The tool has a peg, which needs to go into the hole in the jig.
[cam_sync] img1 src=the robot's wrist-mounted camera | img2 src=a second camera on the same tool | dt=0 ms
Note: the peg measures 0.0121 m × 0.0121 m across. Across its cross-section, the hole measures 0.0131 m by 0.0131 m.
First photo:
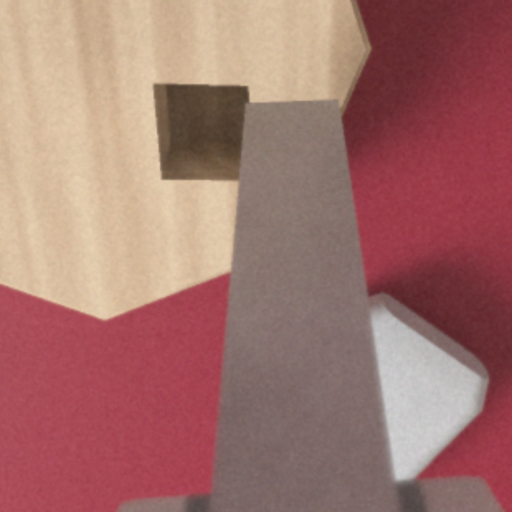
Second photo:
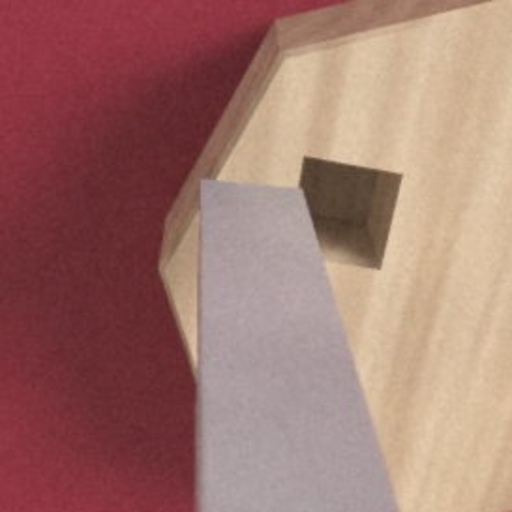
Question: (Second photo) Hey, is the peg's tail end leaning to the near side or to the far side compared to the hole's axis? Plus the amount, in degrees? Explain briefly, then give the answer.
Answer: If it were straight, the peg would be seen about 20° from end-on
It's seen about 17° from end-on
Its tail end leans 20 - 17 = 3° to the near side, so its leading end points to the far side
Answer: Near side, 3°
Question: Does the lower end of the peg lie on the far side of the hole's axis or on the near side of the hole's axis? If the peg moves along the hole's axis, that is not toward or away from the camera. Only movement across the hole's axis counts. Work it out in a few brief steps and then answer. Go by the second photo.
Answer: The second photo: leading end at [248, 232], hole at [343, 215]
The first photo: leading end at [294, 146], hole at [203, 134]
Let g be the gap along the axis, d the offset away from the second photo's camera, and s the offset to the right in the second photo
s ≈ -12.5 mm
In the second photo it looks -1.0 mm out along the axis: 0.35 g + 0.93 d + 0.12 s = -1.0
In the first photo it looks -1.2 mm out along the axis: 0.29 g - 0.83 d + 0.47 s = -1.2
Solving: g = 8.5 mm, d = -2.7 mm
Answer: Near side
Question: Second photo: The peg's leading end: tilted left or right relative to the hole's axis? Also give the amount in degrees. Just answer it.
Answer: Left, 2°
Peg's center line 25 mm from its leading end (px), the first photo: [297, 228]
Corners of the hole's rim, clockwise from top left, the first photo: [152, 83], [248, 85], [251, 181], [161, 179]
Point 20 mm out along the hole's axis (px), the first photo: [196, 182]
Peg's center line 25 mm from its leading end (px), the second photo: [257, 308]
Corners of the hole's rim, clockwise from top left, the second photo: [303, 155], [403, 173], [380, 270], [286, 255]
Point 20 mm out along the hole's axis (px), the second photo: [358, 276]
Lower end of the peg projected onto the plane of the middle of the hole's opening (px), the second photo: [247, 208]
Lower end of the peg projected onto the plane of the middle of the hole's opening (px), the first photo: [292, 127]
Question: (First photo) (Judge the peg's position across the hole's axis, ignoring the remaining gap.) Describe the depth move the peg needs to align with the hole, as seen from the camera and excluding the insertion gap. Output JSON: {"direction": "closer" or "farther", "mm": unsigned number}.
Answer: {"direction": "farther", "mm": 1.8}
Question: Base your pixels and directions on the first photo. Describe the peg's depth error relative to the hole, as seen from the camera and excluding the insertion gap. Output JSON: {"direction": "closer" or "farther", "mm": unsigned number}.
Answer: {"direction": "closer", "mm": 1.8}
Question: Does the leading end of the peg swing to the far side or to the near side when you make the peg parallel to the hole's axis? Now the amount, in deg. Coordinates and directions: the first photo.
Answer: Far side, 3°
